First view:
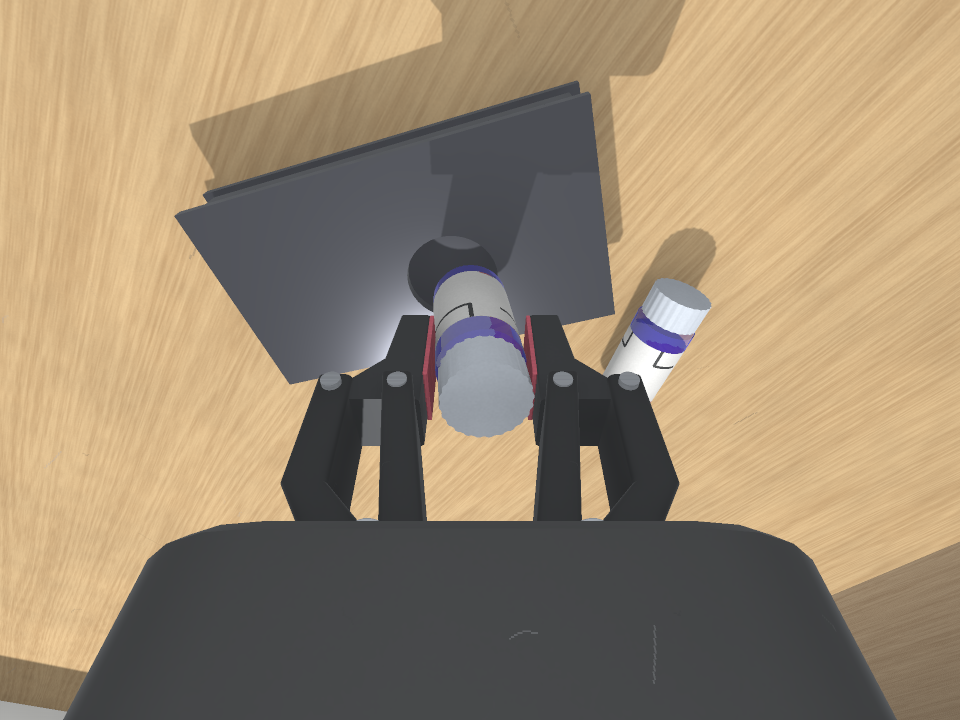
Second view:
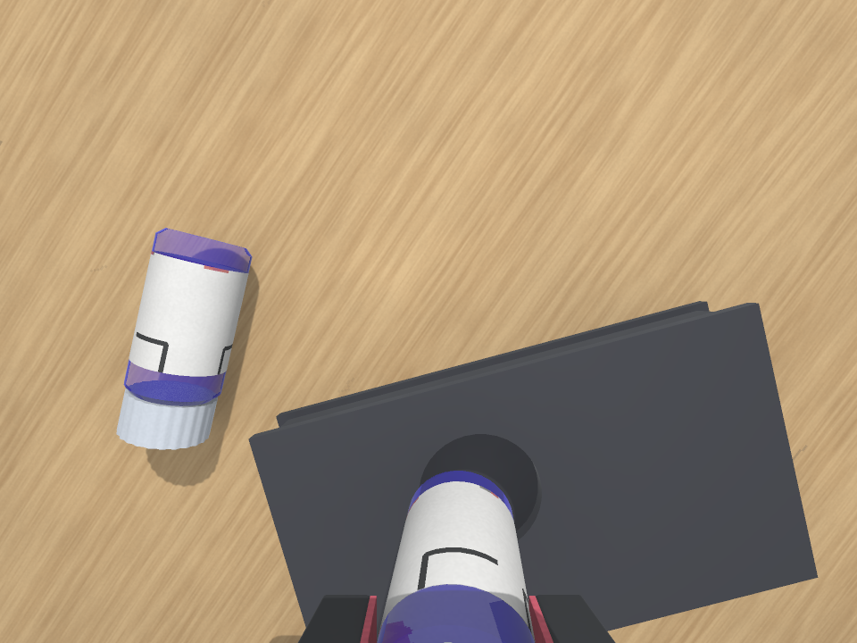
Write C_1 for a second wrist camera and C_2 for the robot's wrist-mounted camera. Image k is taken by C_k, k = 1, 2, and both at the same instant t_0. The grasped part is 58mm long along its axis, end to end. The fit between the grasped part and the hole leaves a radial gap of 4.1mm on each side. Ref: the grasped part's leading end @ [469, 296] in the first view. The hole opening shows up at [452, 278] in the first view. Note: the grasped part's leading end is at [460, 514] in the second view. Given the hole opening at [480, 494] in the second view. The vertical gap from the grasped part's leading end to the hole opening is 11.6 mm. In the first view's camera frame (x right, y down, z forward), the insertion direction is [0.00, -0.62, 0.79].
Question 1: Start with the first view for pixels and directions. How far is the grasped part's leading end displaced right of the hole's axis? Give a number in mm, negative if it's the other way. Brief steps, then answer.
Leading end at [469, 296], hole at [452, 278]
Gap along the axis ≈ 11.6 mm
Pushed straight in, it lands at [470, 280]
Its miss has a component of 17.3 px right
Scale that way ≈ 2.74 px/mm
Offset = 17.3 / 2.74 = 6.3 mm
Final answer: 6.3
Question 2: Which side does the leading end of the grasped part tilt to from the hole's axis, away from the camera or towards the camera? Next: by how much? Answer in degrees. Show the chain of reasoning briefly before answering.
If it were straight, the grasped part would be seen about 31° from end-on
It's seen about 26° from end-on
Its back end leans 31 - 26 = 5° towards the camera, so its leading end points away from the camera
Final answer: Away, 5°
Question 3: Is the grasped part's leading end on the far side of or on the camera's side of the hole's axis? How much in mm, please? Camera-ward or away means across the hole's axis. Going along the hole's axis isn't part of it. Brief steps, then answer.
The first view: leading end at [469, 296], hole at [452, 278]
The second view: leading end at [460, 514], hole at [480, 494]
Let g be the gap along the axis, d the offset away from the first view's camera, and s the offset to the right in the first view
s ≈ 6.3 mm
In the first view it looks 5.4 mm out along the axis: 0.48 g + 0.88 d - 0.03 s = 5.4
In the second view it looks 3.3 mm out along the axis: 0.45 g - 0.84 d - 0.3 s = 3.3
Solving: g = 11.6 mm, d = 0.0 mm
Final answer: 0.0 mm
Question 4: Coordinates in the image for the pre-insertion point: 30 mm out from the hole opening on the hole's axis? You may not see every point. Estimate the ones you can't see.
[448, 324]
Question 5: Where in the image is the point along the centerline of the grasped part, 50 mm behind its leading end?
[483, 381]
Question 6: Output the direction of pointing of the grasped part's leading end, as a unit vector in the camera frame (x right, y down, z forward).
[-0.09, -0.55, 0.83]
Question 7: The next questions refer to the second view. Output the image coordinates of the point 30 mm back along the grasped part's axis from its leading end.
[457, 618]
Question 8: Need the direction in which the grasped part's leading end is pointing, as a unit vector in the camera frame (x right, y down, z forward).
[0.09, -0.15, 0.99]
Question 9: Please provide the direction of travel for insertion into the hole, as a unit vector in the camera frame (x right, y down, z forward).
[0.00, -0.07, 1.00]
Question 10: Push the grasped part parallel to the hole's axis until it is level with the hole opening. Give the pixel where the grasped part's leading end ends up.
[456, 492]
